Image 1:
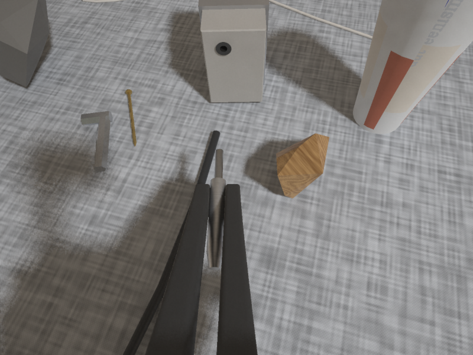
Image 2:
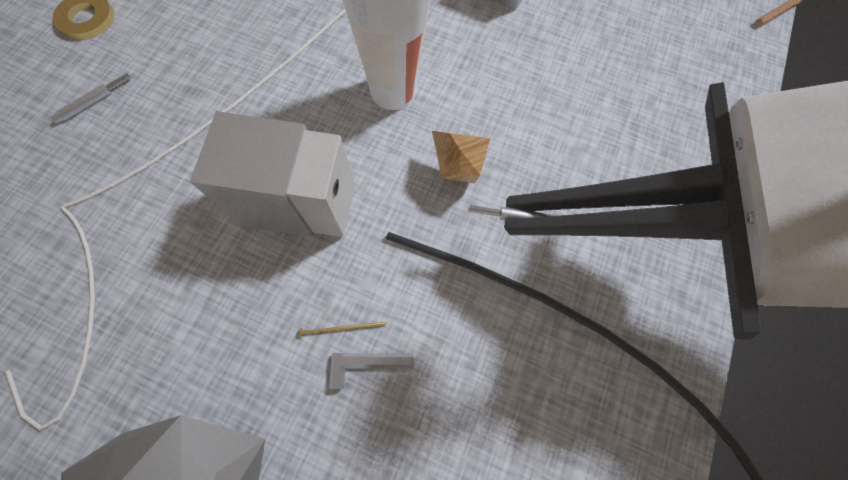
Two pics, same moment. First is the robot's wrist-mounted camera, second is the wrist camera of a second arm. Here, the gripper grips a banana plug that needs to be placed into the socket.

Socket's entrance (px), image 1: [223, 48]
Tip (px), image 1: [219, 150]
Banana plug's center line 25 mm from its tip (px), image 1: [217, 194]
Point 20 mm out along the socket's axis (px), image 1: [222, 71]
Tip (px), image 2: [468, 208]
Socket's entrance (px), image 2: [336, 187]
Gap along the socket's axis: 74 mm
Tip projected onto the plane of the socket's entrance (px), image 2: [337, 188]
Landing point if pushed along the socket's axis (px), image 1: [223, 51]
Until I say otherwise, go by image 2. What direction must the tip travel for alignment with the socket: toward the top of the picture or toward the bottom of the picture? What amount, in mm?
1 mm up
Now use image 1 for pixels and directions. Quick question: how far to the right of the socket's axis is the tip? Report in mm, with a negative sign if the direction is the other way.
0
